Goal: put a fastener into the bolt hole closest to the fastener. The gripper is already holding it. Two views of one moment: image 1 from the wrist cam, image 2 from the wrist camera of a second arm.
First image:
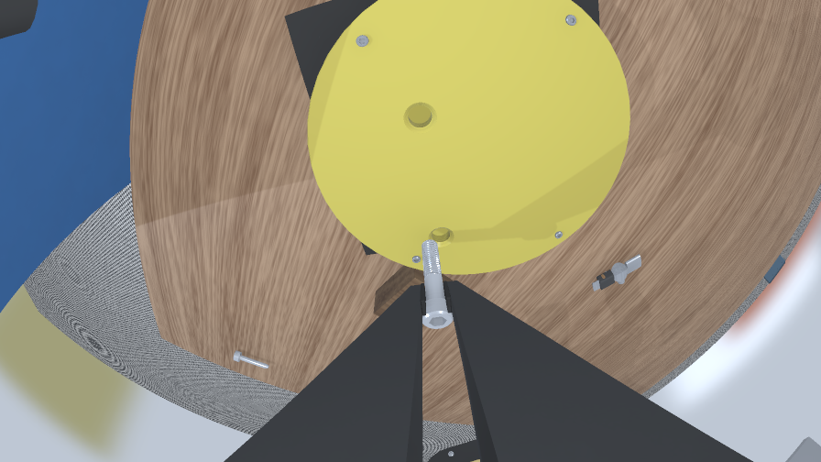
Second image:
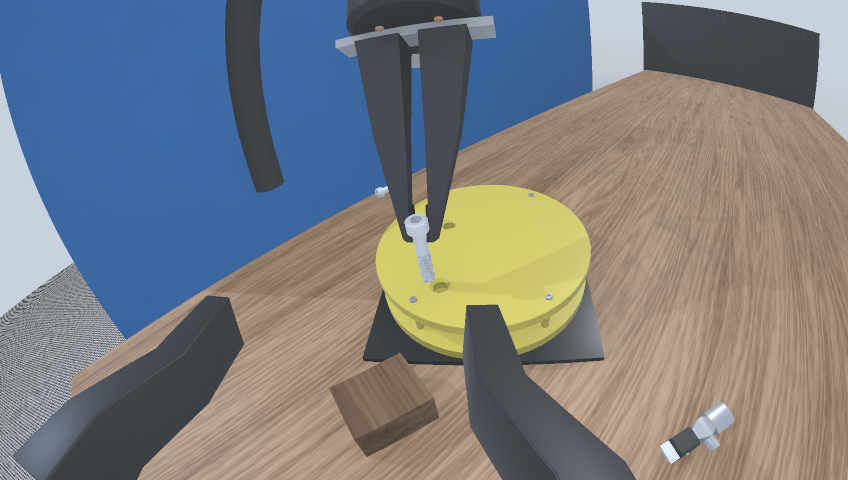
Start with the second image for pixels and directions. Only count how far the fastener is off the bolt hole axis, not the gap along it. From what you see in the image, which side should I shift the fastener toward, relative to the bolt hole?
The right
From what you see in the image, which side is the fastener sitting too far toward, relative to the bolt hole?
The left
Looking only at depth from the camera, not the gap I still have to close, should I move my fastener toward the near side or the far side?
Toward the near side.
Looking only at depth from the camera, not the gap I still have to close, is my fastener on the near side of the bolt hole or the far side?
It's on the far side.
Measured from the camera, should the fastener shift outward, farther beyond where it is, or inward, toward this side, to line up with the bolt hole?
Inward
